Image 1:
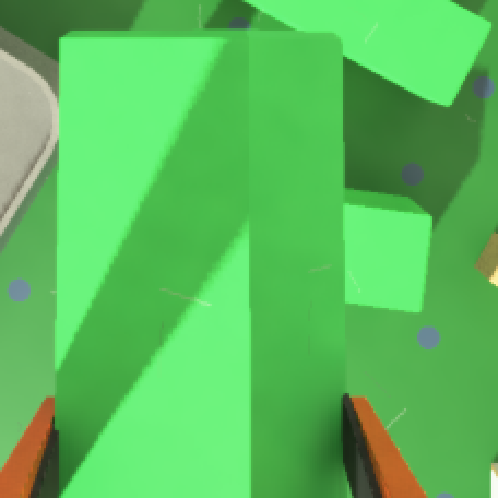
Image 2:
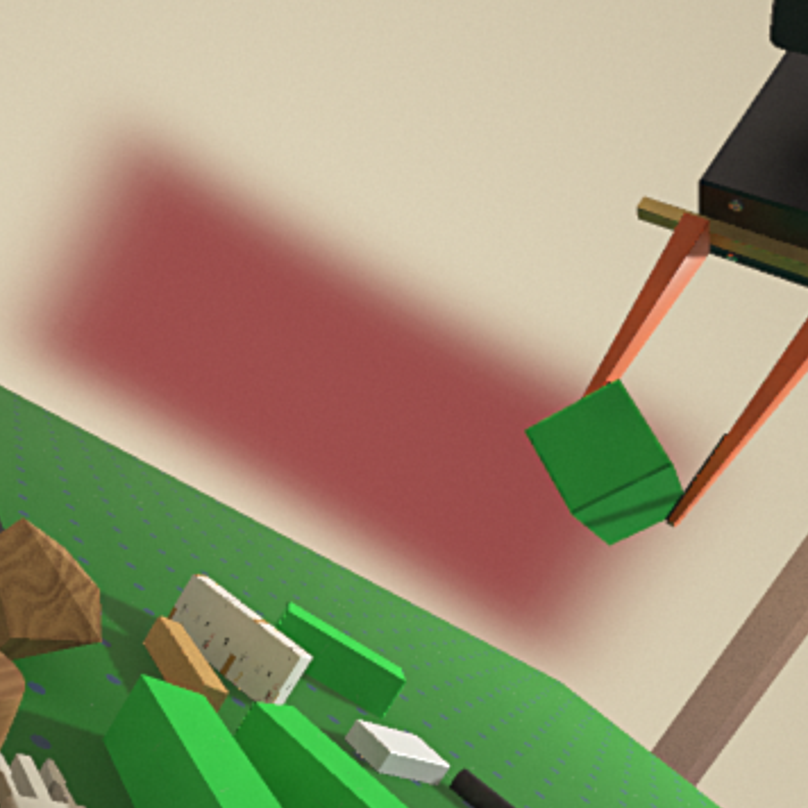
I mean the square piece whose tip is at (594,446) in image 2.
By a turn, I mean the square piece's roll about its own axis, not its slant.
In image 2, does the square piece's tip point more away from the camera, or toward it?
toward

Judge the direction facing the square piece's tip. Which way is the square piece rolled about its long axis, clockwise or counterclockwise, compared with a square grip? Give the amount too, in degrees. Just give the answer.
31 degrees clockwise
